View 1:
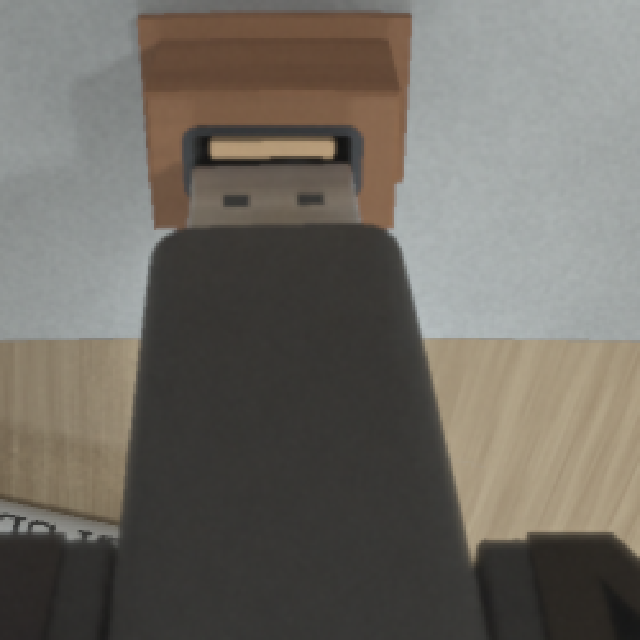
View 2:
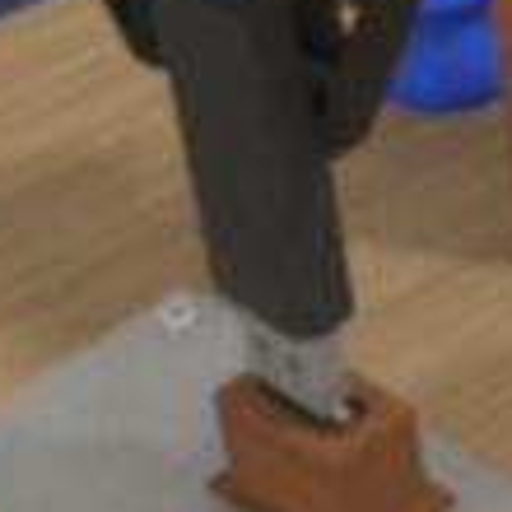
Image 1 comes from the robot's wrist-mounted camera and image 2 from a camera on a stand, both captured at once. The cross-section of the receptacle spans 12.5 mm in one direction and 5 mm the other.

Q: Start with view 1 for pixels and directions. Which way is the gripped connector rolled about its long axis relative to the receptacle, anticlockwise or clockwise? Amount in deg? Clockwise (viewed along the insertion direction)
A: 0.0°
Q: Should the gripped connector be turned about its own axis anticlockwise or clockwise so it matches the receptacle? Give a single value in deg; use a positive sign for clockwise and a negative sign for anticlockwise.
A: 0.0
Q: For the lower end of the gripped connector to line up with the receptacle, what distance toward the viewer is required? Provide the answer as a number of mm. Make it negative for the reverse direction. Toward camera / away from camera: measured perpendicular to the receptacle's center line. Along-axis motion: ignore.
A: +1.0
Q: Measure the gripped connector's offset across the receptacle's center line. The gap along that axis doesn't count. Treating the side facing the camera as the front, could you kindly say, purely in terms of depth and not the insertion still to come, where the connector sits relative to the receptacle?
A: Behind it
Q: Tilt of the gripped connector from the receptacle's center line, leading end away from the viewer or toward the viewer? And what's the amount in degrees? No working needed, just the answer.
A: 1.5° toward
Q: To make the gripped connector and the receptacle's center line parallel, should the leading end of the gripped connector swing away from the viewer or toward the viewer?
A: Away
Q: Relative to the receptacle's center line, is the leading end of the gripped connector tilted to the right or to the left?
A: Left
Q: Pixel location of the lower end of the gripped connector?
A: (271, 189)
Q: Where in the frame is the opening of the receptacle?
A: (272, 163)
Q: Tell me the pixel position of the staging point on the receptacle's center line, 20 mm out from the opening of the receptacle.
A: (266, 300)
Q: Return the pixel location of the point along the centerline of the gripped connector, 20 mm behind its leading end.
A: (280, 344)
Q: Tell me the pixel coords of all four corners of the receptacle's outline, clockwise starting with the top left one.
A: (191, 135), (352, 135), (351, 191), (194, 192)
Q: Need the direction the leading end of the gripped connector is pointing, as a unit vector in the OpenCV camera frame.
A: [-0.04, -0.67, 0.74]
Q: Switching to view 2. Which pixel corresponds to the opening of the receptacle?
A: (311, 397)
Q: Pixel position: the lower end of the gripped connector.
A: (300, 383)
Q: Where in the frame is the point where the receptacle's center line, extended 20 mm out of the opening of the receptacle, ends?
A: (282, 249)
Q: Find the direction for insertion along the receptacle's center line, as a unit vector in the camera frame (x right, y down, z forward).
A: [0.12, 0.77, 0.62]
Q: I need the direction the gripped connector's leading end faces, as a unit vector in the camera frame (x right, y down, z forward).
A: [0.11, 0.74, 0.66]
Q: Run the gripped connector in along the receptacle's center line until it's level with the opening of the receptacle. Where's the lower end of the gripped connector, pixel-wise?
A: (304, 402)
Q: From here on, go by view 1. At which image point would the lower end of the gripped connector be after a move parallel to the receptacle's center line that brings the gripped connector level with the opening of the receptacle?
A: (272, 175)
